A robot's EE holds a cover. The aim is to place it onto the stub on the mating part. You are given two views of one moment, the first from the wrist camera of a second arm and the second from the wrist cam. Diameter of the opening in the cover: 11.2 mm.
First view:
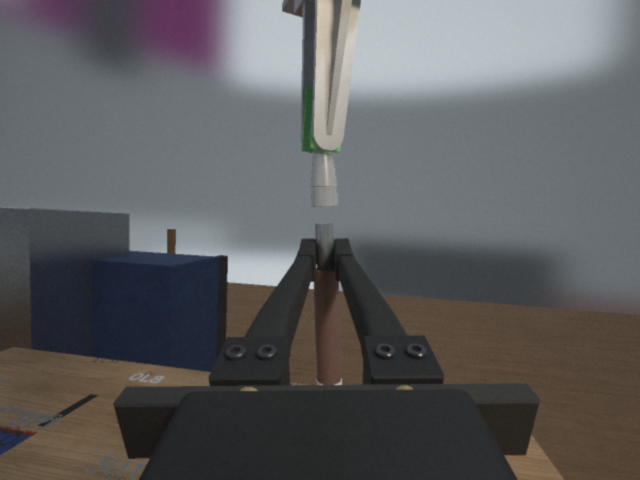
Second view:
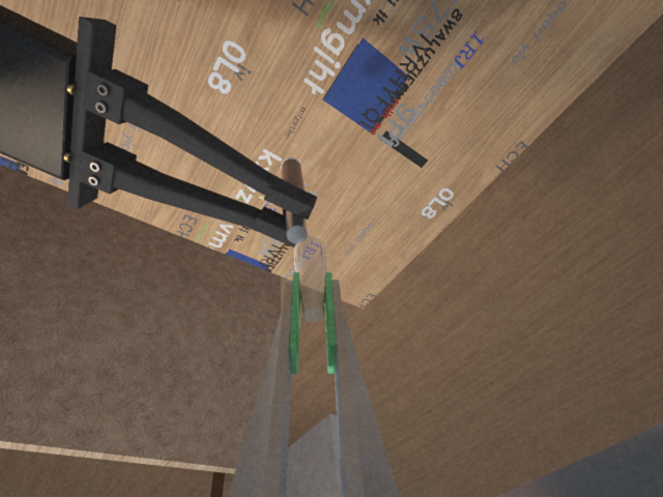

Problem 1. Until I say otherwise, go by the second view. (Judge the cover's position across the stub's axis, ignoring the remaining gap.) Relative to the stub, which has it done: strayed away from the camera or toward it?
away

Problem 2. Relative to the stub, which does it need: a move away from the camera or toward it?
toward

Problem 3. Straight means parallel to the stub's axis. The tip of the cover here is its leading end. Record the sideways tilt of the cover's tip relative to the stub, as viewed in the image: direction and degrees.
Right, 2°

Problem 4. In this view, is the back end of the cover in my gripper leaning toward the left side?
Yes

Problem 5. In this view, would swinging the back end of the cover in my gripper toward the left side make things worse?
Yes

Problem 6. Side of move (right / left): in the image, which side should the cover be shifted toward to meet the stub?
Left

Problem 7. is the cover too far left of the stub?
no
